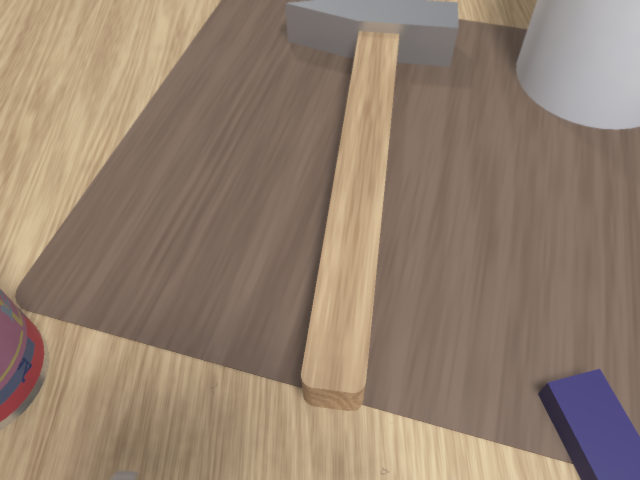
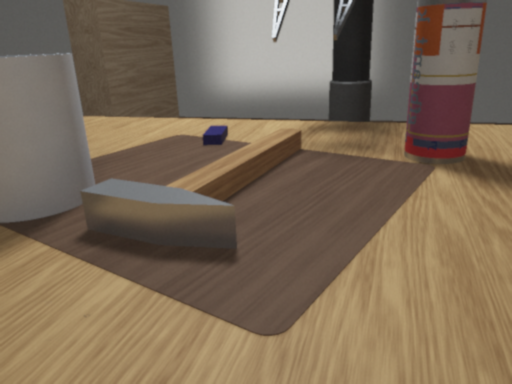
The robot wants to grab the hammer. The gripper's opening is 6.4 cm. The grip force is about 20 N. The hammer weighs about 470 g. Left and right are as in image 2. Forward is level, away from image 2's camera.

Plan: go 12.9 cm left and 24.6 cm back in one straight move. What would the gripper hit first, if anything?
Nothing
